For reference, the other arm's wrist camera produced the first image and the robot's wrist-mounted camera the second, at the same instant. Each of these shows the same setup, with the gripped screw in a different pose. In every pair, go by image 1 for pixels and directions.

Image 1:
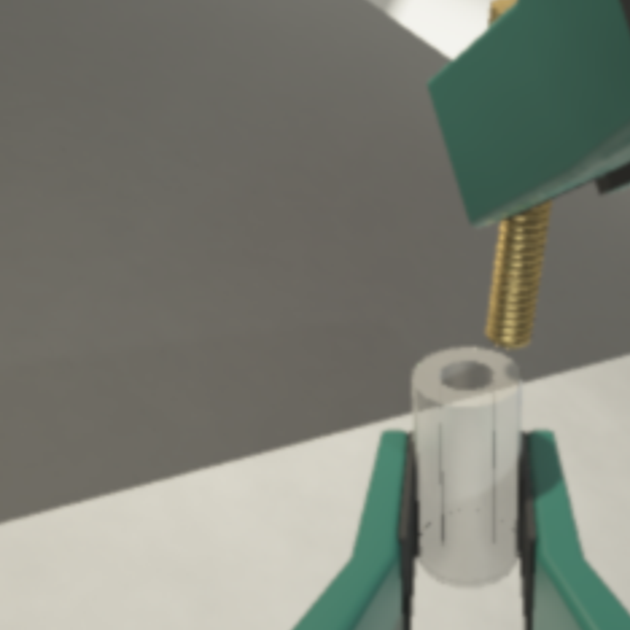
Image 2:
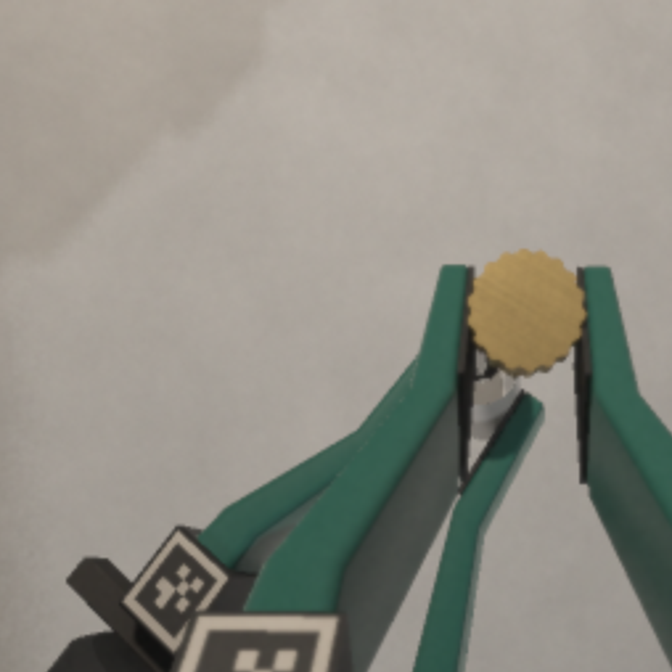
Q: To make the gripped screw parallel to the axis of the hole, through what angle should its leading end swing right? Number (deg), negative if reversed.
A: 6.3

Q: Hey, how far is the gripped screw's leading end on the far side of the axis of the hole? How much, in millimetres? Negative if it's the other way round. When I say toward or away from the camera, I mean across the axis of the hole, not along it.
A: 3.9

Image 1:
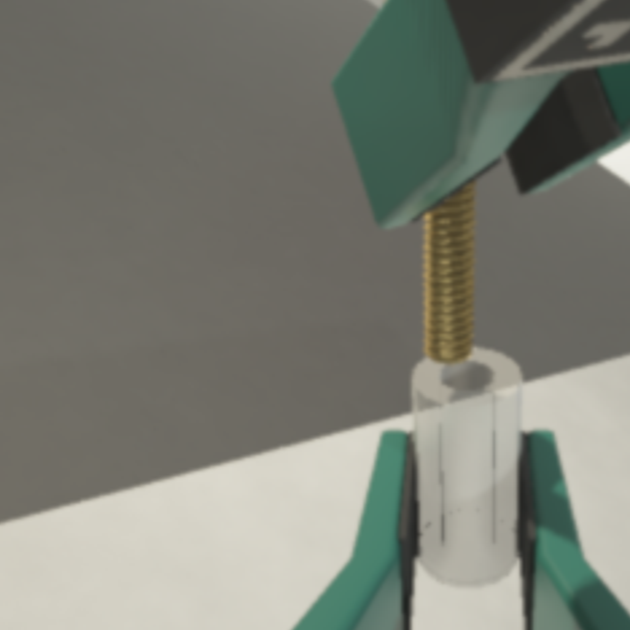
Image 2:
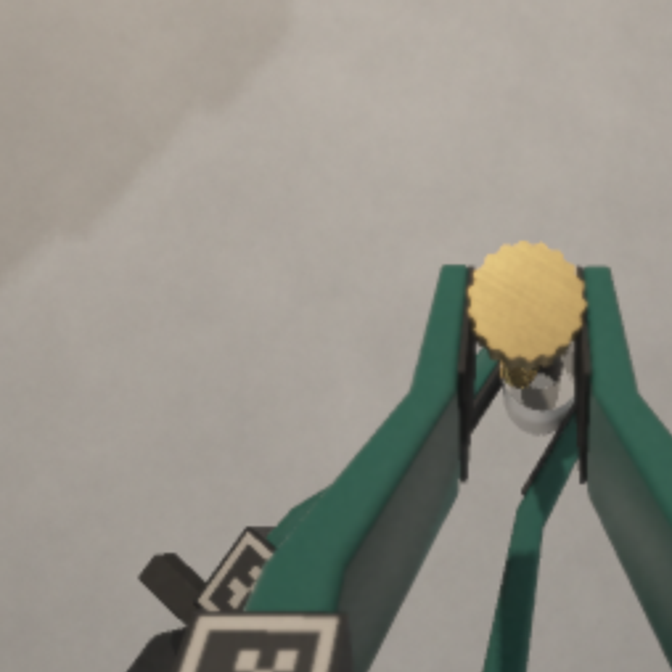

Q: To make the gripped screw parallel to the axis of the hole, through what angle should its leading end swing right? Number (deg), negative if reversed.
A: 1.3

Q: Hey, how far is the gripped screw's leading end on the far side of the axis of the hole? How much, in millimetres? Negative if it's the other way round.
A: -4.7

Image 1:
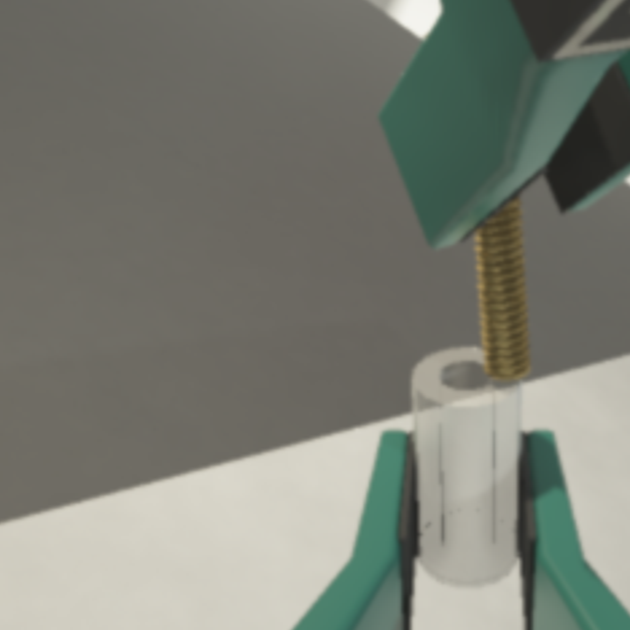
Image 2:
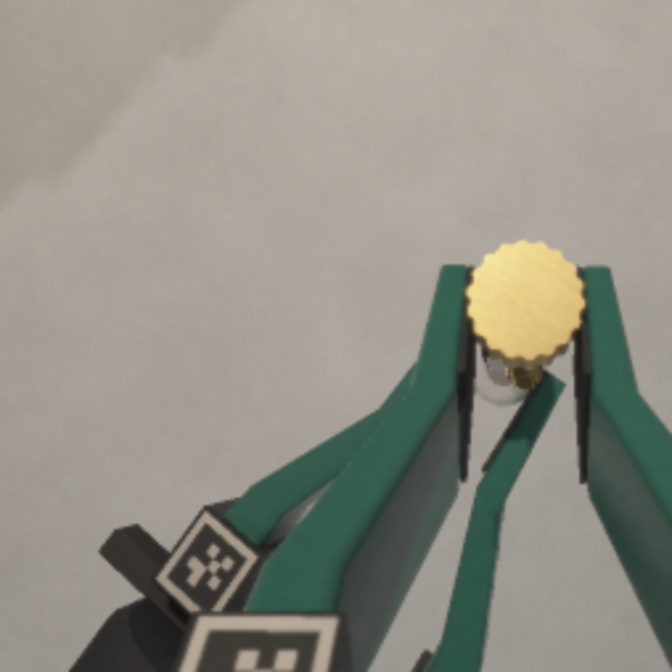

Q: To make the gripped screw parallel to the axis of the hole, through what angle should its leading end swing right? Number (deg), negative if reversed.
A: -3.6

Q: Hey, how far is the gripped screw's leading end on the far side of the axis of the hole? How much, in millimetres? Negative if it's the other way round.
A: -0.9

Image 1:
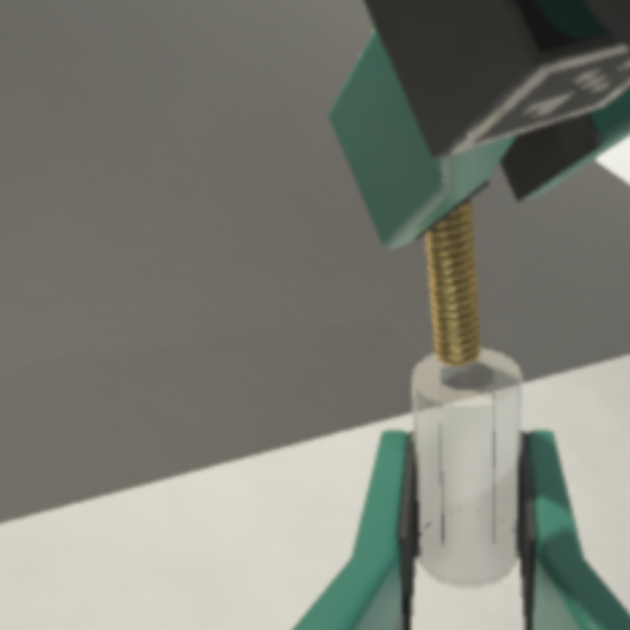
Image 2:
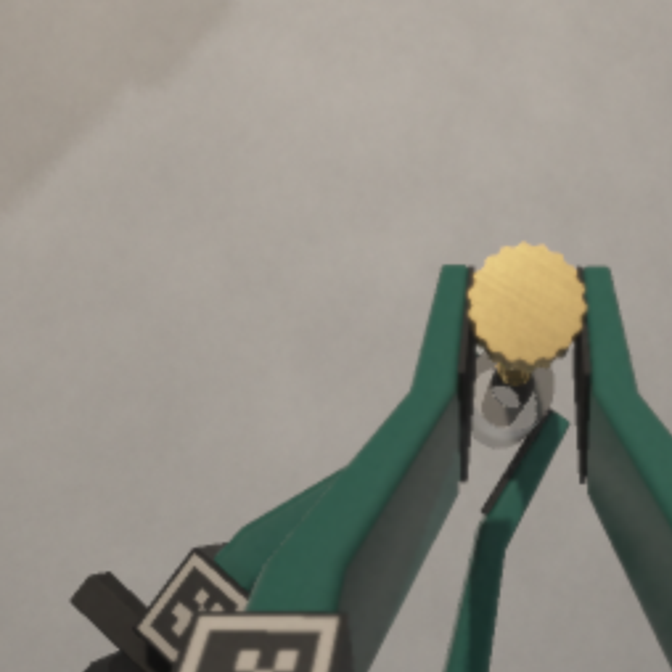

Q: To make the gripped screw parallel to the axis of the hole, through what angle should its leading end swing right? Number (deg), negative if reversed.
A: -2.9

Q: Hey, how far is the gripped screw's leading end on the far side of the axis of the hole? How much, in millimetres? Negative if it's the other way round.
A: 2.6

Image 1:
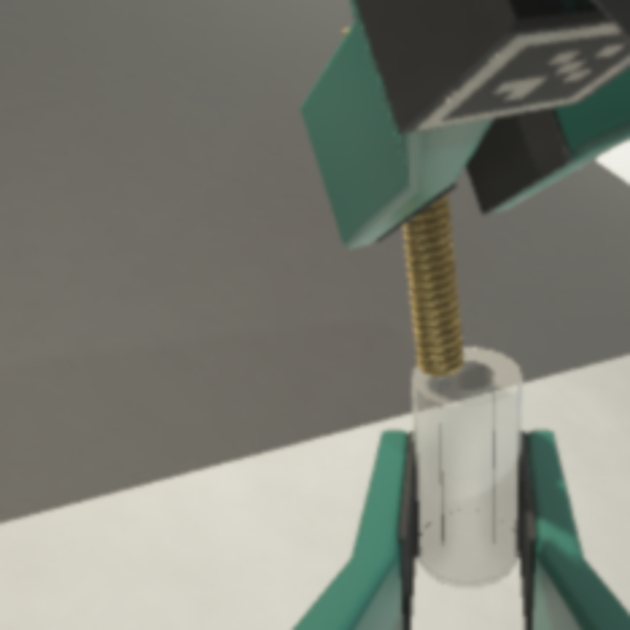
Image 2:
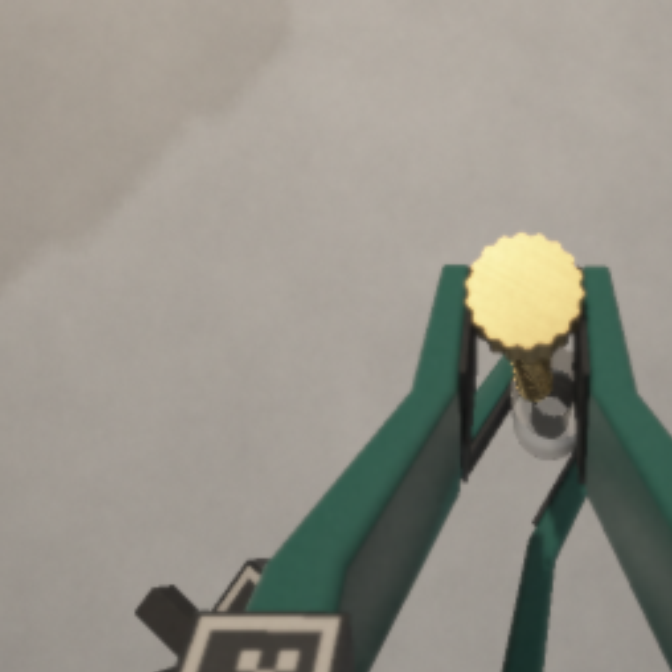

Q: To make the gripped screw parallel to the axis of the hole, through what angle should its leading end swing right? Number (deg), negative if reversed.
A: -4.3

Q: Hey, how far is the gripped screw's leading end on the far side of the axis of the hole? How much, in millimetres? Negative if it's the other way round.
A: -1.3

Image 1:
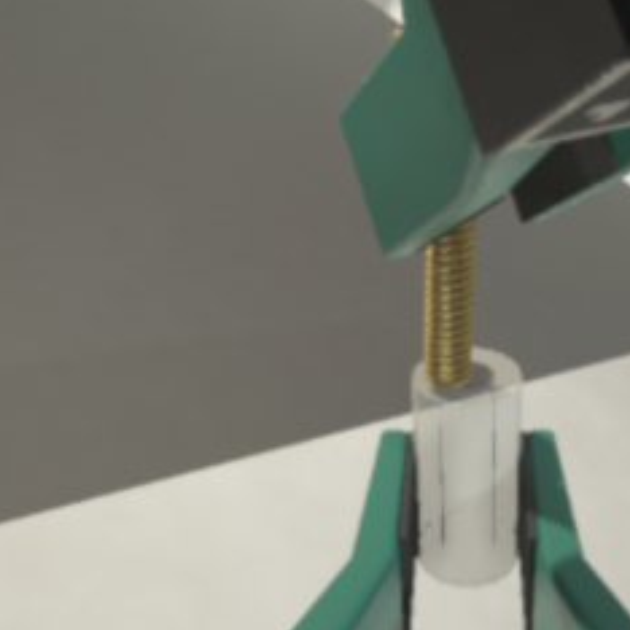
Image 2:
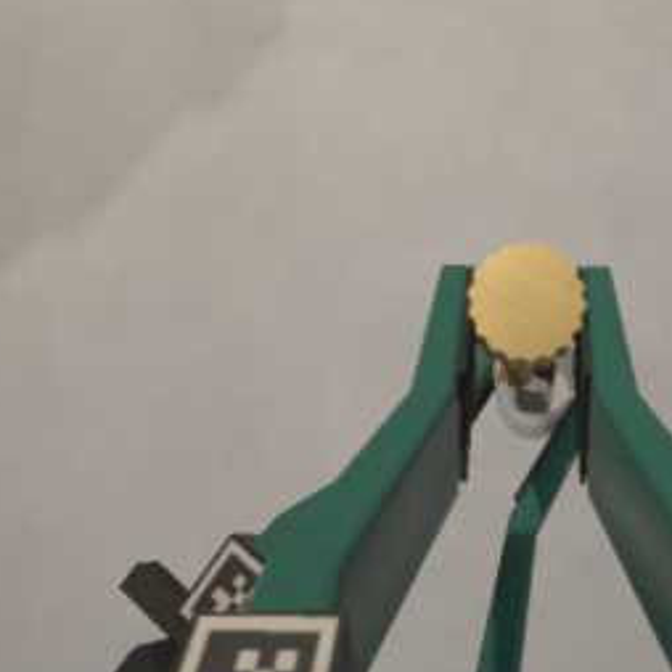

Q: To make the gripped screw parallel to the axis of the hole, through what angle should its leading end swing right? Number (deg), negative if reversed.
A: 2.2

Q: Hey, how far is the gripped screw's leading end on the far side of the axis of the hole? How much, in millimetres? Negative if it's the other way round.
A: -2.7
